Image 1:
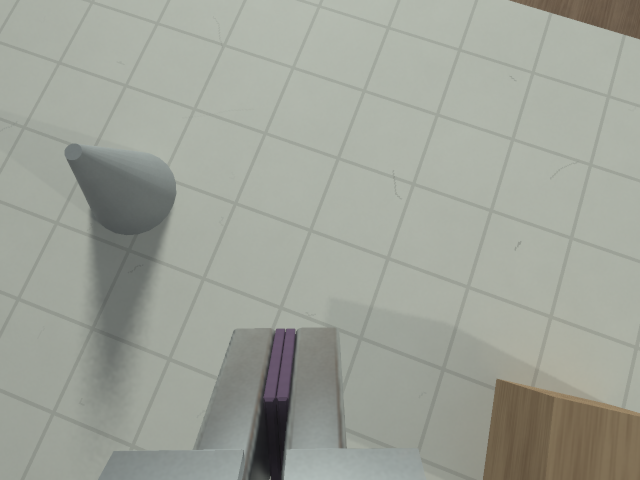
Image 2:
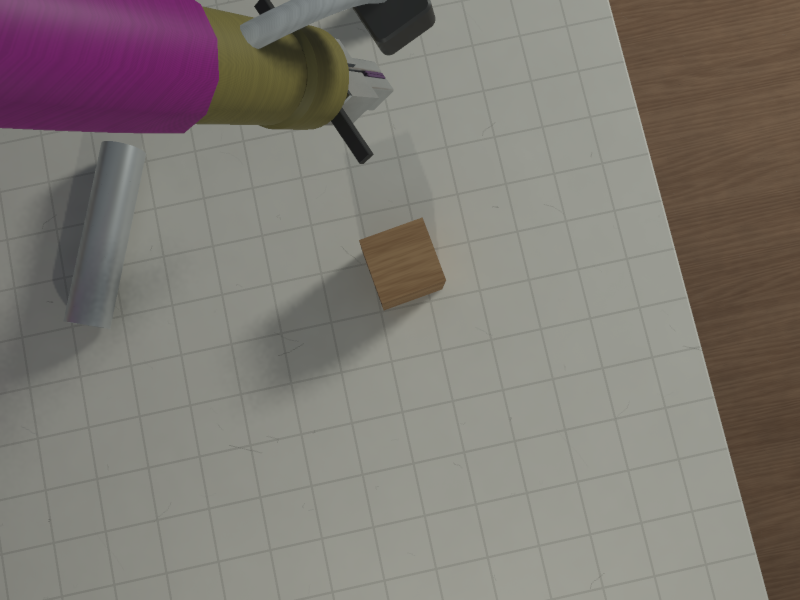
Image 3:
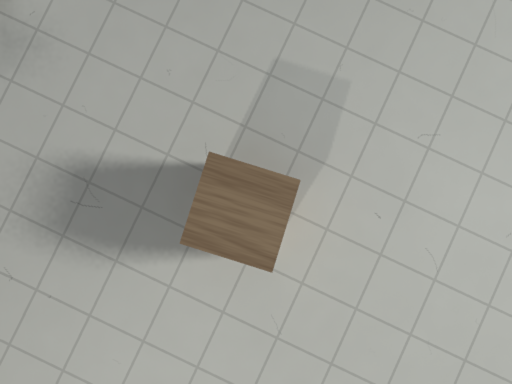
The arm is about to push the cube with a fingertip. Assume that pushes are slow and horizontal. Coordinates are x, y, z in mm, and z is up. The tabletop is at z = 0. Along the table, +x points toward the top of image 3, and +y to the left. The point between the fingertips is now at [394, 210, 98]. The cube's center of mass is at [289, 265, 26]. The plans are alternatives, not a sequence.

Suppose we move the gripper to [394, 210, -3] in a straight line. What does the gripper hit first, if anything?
The table

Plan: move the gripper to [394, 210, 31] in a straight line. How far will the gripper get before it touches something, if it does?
All the way

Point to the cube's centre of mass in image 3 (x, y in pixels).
[242, 210]

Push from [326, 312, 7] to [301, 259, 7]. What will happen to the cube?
It slides, and turns clockwise by about 25° (seen from above).

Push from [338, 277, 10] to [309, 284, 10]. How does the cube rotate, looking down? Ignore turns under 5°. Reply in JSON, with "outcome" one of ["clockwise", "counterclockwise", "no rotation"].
{"outcome": "counterclockwise"}

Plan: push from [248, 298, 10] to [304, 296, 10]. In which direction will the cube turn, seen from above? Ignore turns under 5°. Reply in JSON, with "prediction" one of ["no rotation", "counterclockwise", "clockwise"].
{"prediction": "clockwise"}
